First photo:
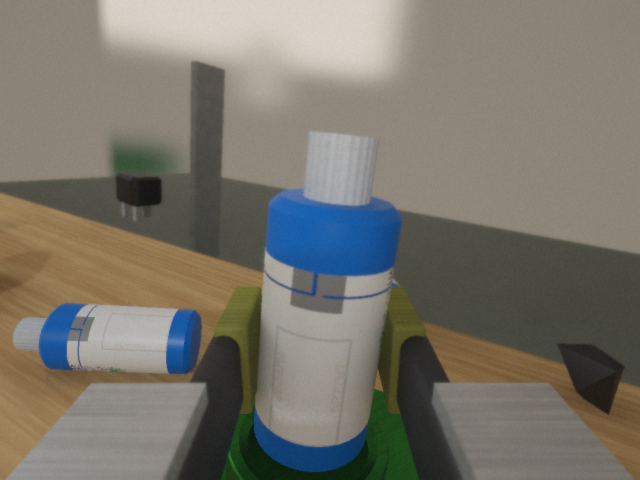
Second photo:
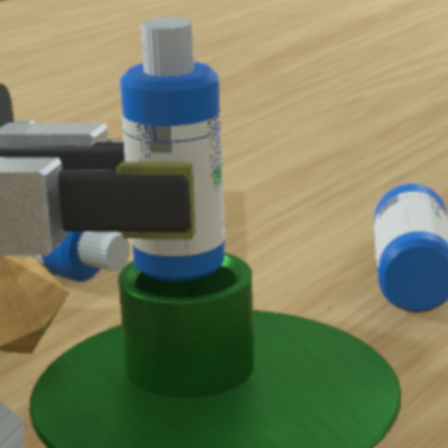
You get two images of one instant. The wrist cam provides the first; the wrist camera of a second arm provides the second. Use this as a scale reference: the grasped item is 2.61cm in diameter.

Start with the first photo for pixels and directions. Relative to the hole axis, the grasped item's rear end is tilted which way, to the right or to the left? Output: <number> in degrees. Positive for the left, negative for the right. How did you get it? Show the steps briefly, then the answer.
Bottom at (309, 430)
50 mm back along its center line: (333, 223)
If it were straight, that would be at (333, 223)
The difference has a component of 0.1 px to the left
At about 5.04 px/mm, that's 0.1 / 5.04 = 0.0 mm
Its rear end leans asin(0.0 / 50) = 0° that way
Final answer: 0
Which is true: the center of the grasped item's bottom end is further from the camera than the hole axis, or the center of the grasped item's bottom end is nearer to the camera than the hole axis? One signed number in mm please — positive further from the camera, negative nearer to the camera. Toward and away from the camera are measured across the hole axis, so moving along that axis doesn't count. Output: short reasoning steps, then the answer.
The first photo: bottom at (309, 430), hole at (309, 433)
The second photo: bottom at (179, 265), hole at (185, 273)
Let g be the gap along the axis, d the offset away from the first photo's camera, and s the offset to the right in the first photo
s ≈ 0.0 mm
In the first photo it looks 0.8 mm out along the axis: 0.73 g + 0.68 d = 0.8
In the second photo it looks 2.4 mm out along the axis: 0.92 g - 0.11 d - 0.38 s = 2.4
Solving: g = 2.4 mm, d = -1.4 mm
Final answer: -1.4
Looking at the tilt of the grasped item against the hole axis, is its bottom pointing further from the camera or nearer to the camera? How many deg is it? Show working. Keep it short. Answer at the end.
Bottom at (309, 430)
50 mm back along its center line: (333, 223)
If it were straight, that would be at (333, 223)
The difference has a component of 0.1 px nearer to the camera
At about 1.12 px/mm, that's 0.1 / 1.12 = 0.1 mm
Its rear end leans asin(0.1 / 50) = 0° that way
Final answer: 0°
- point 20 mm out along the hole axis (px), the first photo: (317, 361)
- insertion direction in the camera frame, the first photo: [-0.10, 0.96, 0.27]
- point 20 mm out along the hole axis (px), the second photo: (181, 206)
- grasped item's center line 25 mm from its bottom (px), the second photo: (175, 180)
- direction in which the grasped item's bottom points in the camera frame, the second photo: [0.01, 0.86, 0.50]
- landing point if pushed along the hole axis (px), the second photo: (180, 273)
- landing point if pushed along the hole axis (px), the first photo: (308, 438)
